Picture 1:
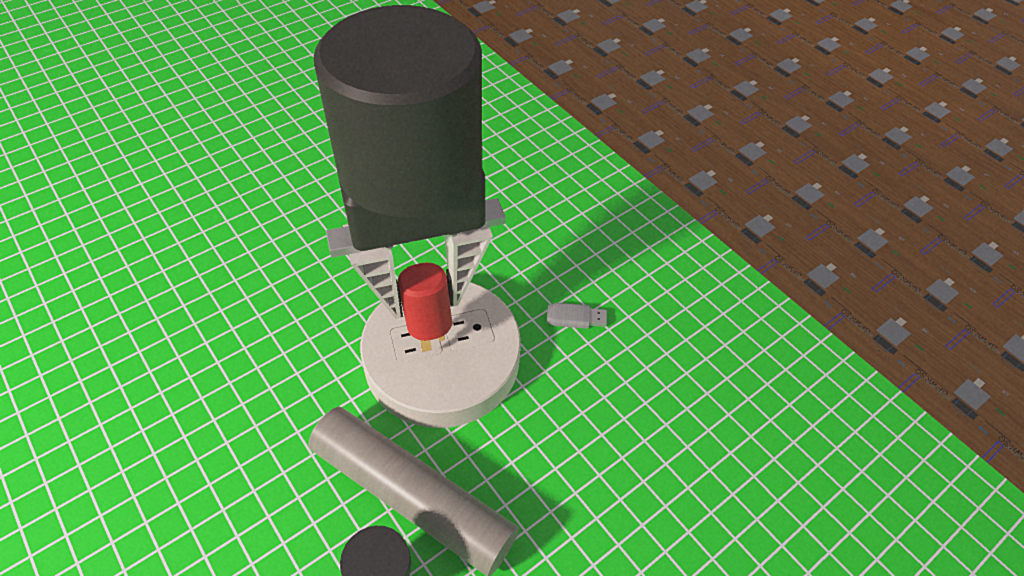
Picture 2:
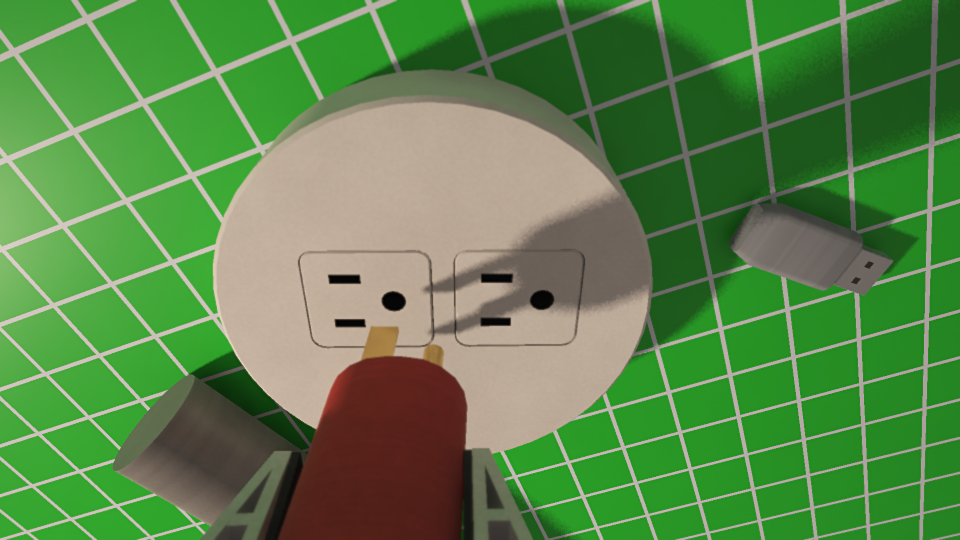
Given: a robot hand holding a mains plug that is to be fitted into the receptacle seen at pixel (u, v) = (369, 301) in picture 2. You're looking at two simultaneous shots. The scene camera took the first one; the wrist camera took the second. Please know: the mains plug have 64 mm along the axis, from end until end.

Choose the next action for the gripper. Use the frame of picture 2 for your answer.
Tilt the mains plug's tail end 2.8° to the right and 2.3° further from the camera, pivoting on its tip. Move the mains plug 11 mm to the left and 6 mm nearer to the camera. Then guide it straight in.
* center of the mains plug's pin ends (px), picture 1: [432, 340]
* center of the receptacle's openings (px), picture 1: [416, 340]
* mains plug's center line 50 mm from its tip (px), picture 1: [424, 292]
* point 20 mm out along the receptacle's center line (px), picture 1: [414, 323]
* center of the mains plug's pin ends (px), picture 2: [408, 350]
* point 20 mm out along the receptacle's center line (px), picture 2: [356, 355]
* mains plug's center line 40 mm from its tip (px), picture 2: [382, 486]
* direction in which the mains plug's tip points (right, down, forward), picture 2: [0.01, -0.48, 0.88]
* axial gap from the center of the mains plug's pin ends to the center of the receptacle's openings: 8 mm
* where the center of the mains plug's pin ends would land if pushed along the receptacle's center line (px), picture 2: [411, 328]
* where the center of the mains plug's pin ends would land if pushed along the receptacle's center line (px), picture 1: [433, 347]
